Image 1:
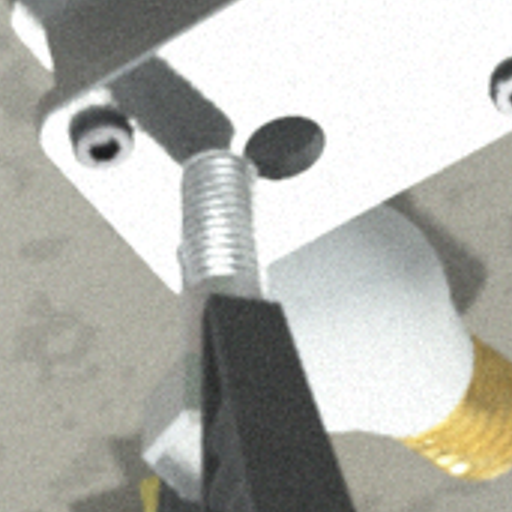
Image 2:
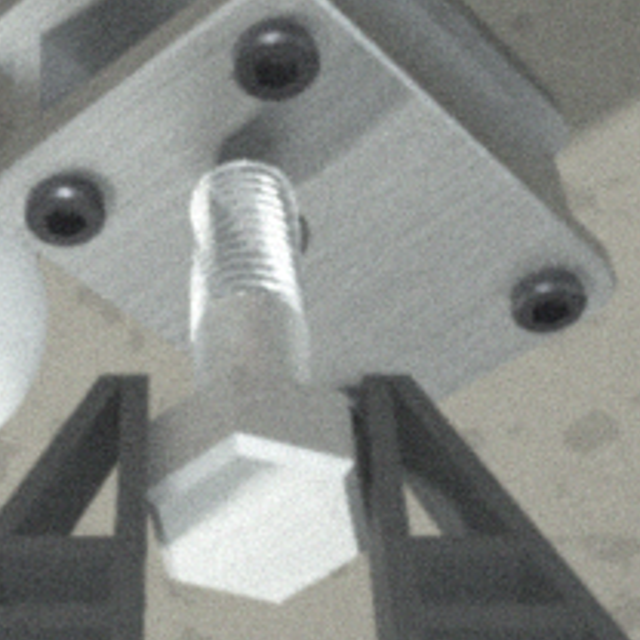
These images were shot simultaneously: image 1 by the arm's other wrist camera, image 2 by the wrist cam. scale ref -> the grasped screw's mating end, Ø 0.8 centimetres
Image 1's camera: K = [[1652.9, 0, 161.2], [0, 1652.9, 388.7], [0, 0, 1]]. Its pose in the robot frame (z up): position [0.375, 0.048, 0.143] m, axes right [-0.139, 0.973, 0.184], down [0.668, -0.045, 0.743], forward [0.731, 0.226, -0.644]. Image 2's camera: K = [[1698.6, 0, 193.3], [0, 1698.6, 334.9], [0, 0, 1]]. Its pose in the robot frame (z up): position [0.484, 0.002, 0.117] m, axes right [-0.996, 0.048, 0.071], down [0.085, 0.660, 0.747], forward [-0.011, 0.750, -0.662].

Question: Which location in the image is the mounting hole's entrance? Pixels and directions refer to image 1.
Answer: [284, 148]
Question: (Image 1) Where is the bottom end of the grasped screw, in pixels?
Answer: [218, 177]
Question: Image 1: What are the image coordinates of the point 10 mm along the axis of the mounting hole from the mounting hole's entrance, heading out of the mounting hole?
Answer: [308, 216]
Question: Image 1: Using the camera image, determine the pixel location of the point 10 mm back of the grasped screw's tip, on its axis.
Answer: [220, 251]
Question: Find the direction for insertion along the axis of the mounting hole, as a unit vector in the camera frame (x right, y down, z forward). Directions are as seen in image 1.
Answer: [-0.18, -0.74, 0.64]
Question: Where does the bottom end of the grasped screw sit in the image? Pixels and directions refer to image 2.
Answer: [245, 202]
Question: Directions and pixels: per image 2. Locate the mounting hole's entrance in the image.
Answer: [255, 240]
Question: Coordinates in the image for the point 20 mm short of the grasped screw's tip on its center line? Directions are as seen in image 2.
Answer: [252, 373]
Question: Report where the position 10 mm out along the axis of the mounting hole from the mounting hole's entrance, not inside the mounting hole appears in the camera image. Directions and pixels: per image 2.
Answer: [267, 334]
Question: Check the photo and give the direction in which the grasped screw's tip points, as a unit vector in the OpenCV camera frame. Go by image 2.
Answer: [0.00, -0.62, 0.78]
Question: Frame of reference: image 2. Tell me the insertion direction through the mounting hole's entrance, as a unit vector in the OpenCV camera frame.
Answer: [-0.07, -0.75, 0.66]
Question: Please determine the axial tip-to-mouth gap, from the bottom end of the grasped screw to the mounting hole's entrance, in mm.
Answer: 3.1 mm
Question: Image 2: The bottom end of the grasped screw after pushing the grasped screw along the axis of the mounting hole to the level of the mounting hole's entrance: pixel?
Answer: [241, 174]
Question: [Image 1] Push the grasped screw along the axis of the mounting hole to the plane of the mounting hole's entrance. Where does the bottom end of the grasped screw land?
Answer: [212, 156]
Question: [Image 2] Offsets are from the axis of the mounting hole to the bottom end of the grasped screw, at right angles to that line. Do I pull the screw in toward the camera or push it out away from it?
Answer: Push it out away from the camera, 7.3 mm.
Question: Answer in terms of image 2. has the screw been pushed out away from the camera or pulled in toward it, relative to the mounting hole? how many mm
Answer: pulled in toward the camera, 7.3 mm
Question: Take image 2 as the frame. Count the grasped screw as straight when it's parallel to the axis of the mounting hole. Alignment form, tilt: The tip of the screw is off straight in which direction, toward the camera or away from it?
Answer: The tip is off straight by 10° away from the camera.
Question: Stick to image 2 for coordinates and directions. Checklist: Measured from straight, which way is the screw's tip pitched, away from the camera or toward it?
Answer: The tip is pitched 10° away from the camera.
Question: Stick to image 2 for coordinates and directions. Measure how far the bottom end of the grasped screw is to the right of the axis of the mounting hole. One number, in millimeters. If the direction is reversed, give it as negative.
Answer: -0.4
